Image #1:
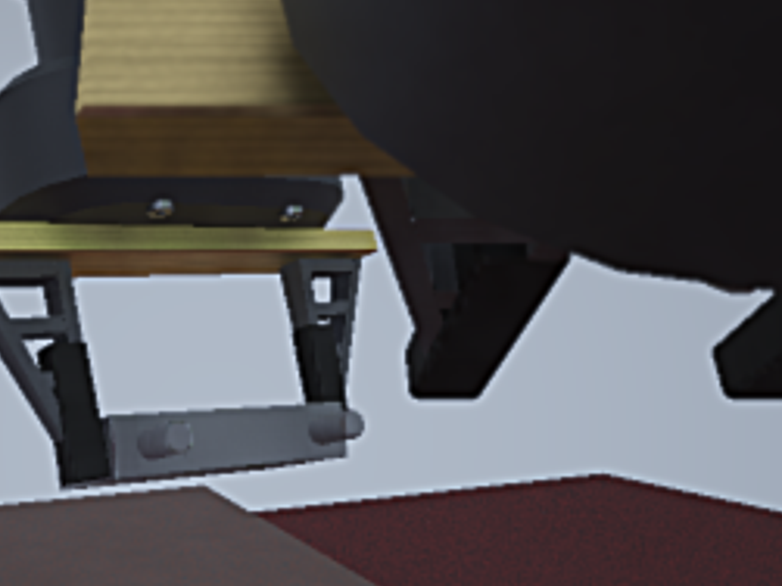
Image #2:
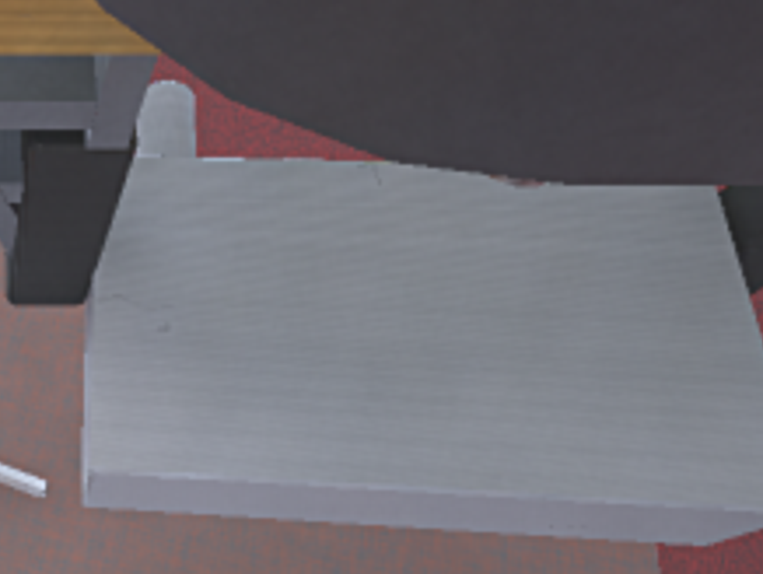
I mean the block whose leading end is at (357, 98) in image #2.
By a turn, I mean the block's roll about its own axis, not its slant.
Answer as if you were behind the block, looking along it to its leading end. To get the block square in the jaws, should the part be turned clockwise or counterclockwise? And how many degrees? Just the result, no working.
5° clockwise
